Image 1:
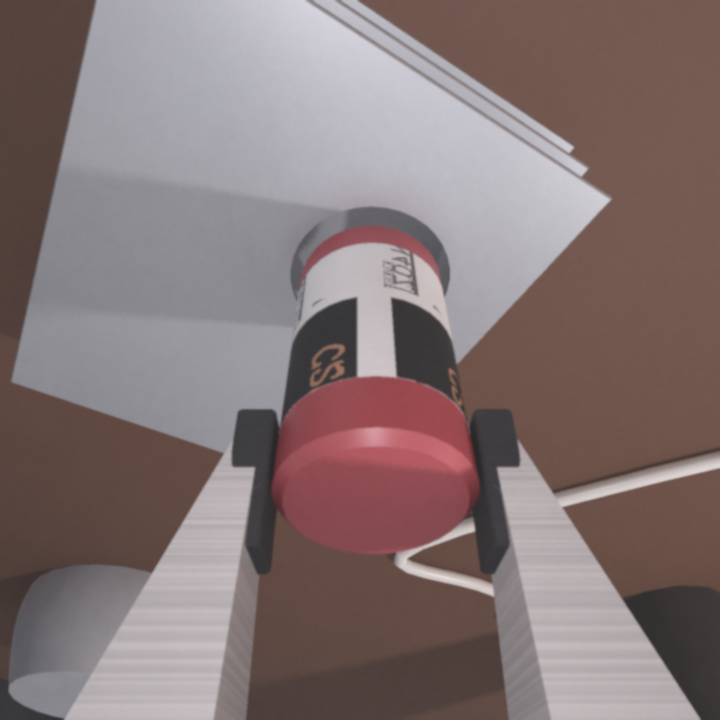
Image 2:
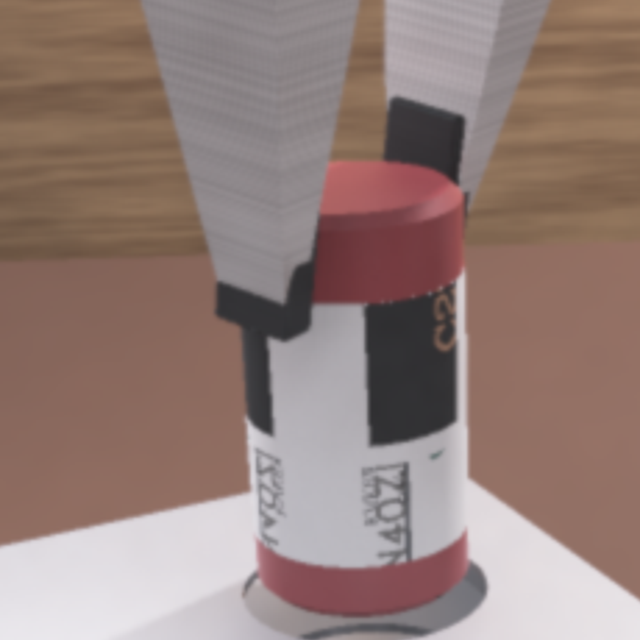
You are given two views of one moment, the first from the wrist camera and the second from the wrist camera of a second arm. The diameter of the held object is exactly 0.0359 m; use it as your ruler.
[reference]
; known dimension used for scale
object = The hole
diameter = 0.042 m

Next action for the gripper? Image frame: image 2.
It's lined up and straight, so push it straight in.
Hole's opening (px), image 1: [370, 280]
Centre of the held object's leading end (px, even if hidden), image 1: [370, 284]
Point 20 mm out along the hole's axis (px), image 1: [371, 327]
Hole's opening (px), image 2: [365, 587]
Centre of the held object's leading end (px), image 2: [363, 575]
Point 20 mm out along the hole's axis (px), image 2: [360, 479]
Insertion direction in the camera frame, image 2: [0.03, 0.90, 0.44]
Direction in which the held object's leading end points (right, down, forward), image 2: [0.03, 0.90, 0.44]
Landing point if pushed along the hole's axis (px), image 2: [363, 587]
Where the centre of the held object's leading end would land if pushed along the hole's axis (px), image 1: [370, 279]
